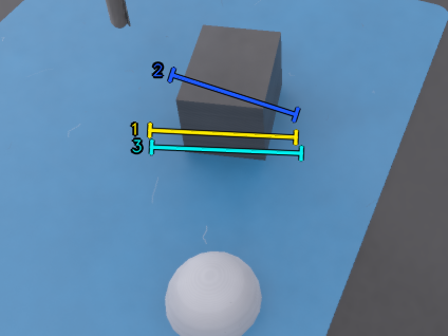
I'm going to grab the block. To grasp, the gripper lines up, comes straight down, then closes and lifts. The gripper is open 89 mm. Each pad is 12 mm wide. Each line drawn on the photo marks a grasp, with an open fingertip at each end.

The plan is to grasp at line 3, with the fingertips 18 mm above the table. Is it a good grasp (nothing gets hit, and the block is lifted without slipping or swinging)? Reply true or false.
false
